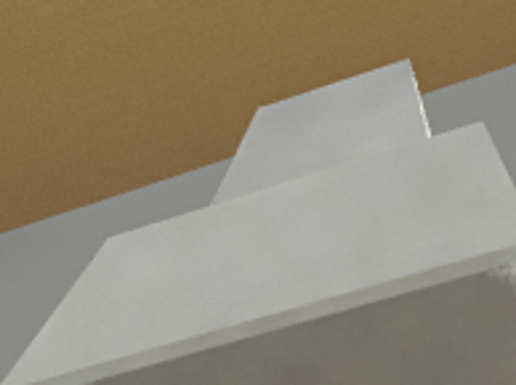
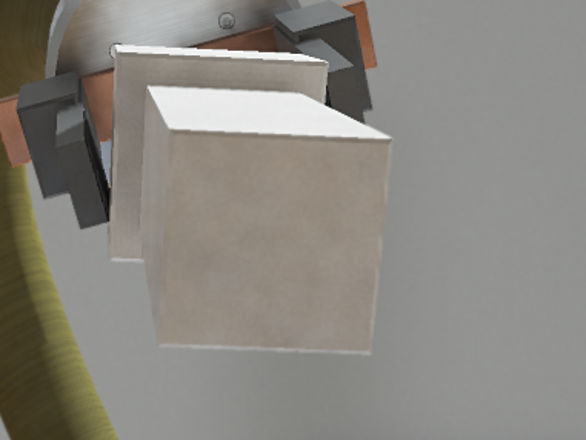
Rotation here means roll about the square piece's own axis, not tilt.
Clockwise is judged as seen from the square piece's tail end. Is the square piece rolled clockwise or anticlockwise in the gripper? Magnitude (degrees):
Anticlockwise, 18 degrees

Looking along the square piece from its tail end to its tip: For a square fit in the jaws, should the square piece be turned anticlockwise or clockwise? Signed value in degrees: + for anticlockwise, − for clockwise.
-18

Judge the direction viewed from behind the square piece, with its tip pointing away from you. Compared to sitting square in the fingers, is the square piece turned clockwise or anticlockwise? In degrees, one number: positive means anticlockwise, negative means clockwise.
18

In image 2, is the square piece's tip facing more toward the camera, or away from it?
Toward
